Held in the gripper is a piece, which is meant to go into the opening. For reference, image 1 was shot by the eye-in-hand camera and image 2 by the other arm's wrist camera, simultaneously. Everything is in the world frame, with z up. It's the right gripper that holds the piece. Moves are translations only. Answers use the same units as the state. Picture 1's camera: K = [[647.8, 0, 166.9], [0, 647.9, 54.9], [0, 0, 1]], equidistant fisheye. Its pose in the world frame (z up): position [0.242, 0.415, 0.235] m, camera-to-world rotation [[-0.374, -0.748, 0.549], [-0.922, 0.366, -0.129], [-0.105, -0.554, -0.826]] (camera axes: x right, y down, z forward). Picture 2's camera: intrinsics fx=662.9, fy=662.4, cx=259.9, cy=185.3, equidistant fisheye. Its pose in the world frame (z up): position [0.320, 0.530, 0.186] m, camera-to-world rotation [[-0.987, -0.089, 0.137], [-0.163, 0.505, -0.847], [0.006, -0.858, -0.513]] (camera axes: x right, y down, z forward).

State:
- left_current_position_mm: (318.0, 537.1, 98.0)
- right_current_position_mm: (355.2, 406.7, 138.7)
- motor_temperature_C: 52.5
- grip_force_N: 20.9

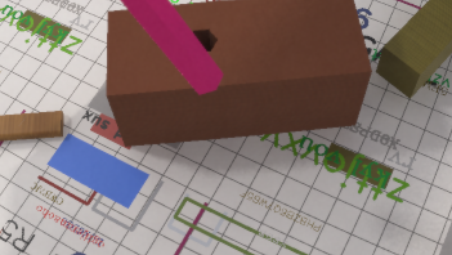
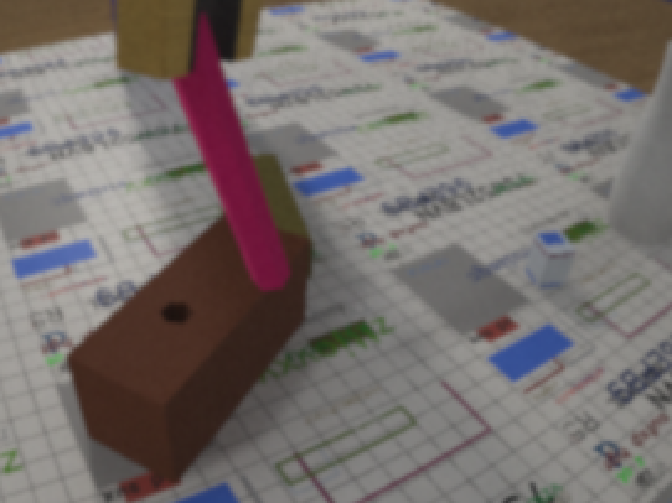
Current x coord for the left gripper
318.0
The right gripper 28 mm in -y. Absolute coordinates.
(355.2, 378.7, 138.7)
